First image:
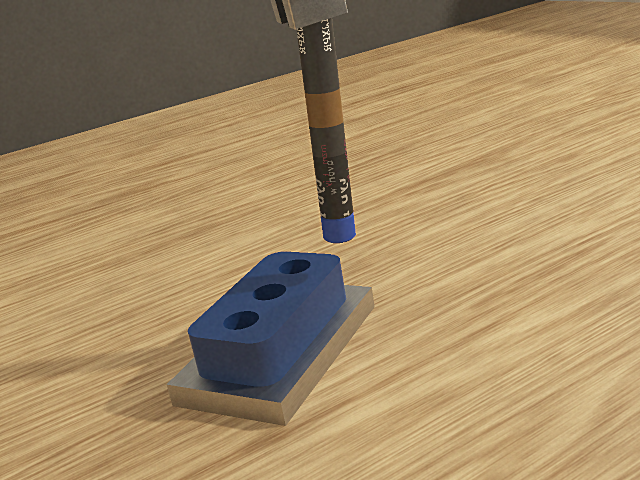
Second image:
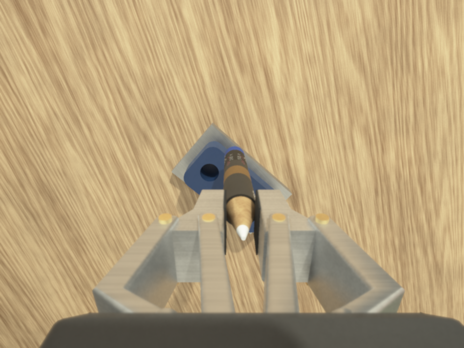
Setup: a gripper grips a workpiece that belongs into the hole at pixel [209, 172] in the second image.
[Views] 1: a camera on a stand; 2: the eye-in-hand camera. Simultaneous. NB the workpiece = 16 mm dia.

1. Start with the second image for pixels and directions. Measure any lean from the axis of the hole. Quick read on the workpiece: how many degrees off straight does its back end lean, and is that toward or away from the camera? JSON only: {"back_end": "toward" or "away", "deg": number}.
{"back_end": "toward", "deg": 2}
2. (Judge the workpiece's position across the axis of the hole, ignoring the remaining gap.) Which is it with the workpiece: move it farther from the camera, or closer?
Move it farther from the camera, 23.0 mm.
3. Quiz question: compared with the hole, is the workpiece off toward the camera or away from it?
Toward it
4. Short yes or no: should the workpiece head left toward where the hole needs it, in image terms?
Yes
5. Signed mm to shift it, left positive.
19.7 mm
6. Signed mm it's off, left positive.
-19.7 mm
